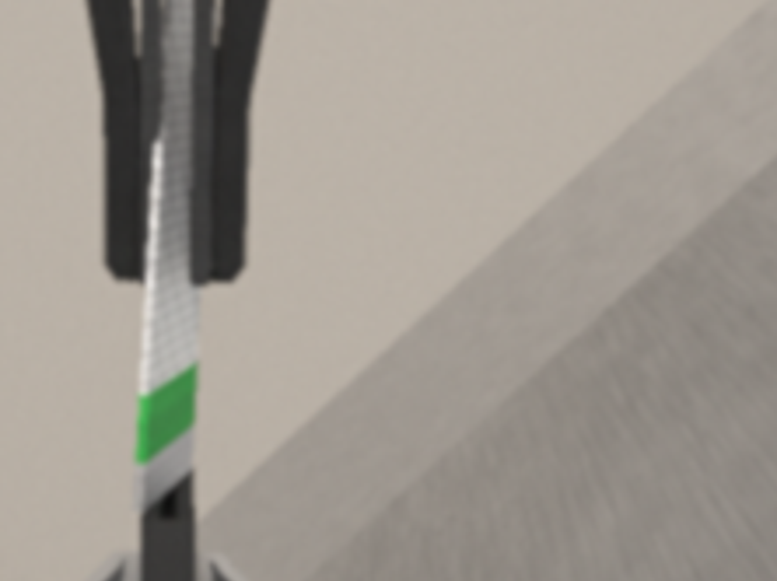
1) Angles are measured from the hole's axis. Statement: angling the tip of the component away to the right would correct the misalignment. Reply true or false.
true

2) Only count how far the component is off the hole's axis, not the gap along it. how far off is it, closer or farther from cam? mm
closer, 1.9 mm

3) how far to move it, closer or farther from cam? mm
farther, 1.9 mm

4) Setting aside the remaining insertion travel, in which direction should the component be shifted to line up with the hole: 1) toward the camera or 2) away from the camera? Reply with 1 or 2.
2
